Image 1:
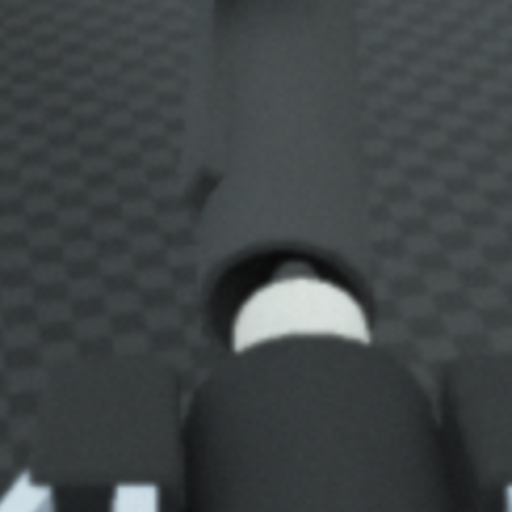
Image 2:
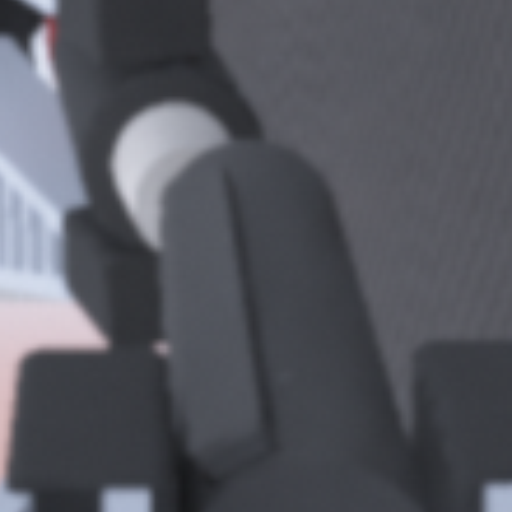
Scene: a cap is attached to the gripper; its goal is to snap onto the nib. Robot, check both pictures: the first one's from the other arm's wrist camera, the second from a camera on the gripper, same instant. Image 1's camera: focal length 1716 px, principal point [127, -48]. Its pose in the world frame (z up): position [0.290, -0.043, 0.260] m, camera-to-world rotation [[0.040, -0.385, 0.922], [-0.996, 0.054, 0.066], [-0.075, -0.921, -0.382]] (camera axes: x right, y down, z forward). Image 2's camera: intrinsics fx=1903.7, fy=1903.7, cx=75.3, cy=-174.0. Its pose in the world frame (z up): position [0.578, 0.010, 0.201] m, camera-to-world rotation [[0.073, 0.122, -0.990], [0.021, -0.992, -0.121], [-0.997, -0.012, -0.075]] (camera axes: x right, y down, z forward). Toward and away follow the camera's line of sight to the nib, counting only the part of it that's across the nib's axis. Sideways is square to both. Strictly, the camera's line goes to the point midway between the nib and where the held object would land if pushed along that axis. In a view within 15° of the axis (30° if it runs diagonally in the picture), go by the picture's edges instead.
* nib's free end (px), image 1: [295, 279]
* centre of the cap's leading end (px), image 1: [284, 311]
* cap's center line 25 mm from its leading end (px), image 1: [284, 146]
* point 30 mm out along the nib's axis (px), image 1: [280, 114]
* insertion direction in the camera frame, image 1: [-0.04, 0.38, -0.92]
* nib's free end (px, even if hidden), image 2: [203, 231]
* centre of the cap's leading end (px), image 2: [248, 223]
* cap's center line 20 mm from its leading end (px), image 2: [265, 320]
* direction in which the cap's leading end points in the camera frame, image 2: [0.02, -0.17, 0.99]
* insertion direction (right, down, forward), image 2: [-0.08, -0.12, 0.99]
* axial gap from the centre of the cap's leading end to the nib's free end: 0.09 cm
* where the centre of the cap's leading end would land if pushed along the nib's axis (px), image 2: [246, 220]
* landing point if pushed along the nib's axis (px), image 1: [285, 317]
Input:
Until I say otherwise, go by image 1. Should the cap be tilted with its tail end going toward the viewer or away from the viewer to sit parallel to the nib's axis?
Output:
away
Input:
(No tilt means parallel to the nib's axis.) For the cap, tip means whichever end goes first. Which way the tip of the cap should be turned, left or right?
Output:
It should be turned to the right.
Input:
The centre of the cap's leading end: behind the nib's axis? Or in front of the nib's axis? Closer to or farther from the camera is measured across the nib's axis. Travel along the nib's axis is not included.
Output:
behind
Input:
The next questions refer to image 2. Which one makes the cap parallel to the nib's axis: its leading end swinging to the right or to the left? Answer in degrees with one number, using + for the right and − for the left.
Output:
-6
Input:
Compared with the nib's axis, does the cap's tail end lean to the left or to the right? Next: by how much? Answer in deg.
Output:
left, 6°
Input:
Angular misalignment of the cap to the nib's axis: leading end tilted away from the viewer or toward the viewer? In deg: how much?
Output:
0°
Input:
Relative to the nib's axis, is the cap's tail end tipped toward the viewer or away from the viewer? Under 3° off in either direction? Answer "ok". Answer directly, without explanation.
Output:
ok
